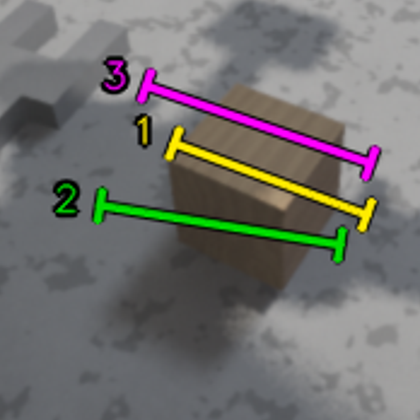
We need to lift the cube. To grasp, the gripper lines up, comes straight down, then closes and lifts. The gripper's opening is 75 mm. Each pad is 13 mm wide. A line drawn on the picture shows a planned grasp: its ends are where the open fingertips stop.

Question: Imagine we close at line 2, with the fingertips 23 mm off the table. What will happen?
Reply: It slips out as the fingers close.
